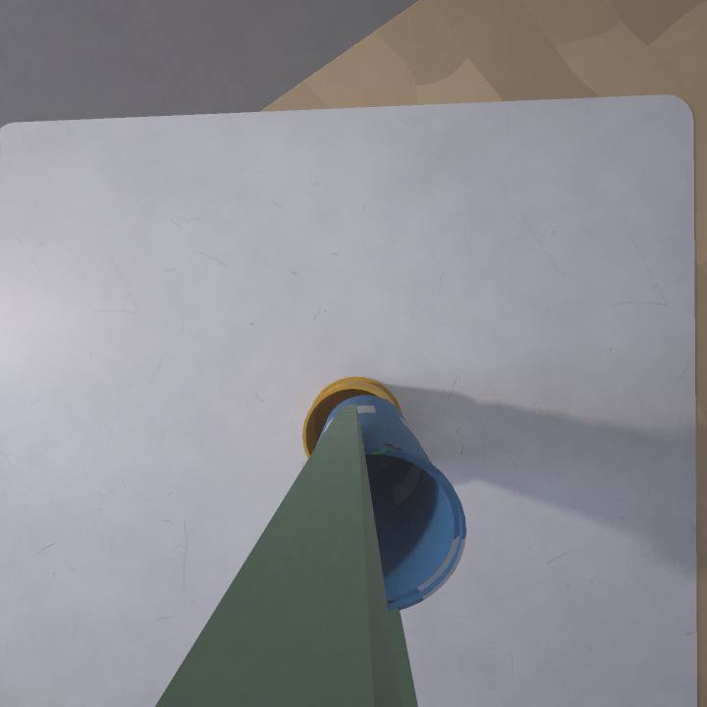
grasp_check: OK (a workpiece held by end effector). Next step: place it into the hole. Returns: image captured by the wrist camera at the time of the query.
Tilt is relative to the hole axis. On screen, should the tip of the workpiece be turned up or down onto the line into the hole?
down
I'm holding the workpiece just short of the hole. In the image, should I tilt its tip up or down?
Down
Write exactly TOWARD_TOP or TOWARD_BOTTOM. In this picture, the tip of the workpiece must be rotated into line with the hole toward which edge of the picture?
TOWARD_BOTTOM
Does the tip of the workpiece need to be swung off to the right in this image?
Yes.
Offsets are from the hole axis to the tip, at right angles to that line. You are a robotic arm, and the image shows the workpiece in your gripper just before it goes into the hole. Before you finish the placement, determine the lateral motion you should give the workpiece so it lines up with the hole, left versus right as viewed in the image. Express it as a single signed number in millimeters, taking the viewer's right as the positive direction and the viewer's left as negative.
-5.7 mm
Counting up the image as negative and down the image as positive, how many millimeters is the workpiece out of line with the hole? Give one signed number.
-1.6 mm
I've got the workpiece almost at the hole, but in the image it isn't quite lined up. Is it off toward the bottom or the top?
top
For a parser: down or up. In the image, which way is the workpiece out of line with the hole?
up
